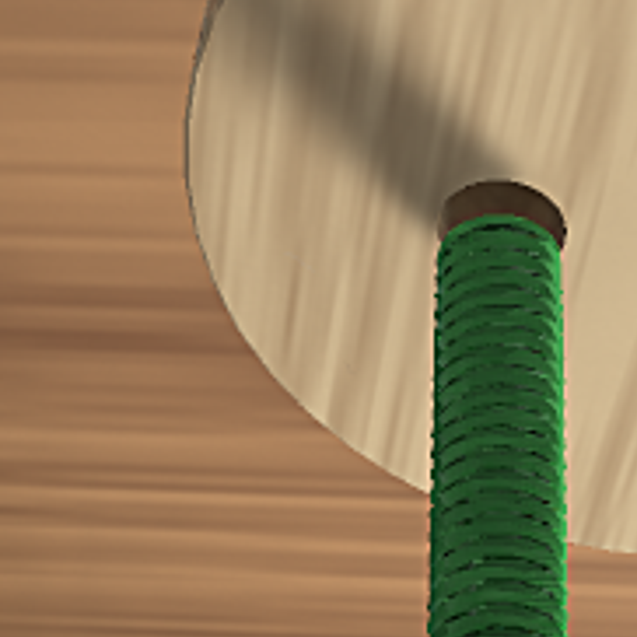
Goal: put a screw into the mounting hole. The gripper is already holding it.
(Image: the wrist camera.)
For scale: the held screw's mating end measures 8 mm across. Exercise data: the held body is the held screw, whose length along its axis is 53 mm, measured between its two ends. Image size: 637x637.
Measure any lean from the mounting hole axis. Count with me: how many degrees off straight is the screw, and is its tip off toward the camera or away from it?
3 degrees, toward the camera.
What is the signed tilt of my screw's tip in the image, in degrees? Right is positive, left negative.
-4°
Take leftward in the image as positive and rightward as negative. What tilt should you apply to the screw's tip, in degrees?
-4°
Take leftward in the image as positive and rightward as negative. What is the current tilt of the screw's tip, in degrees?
4°
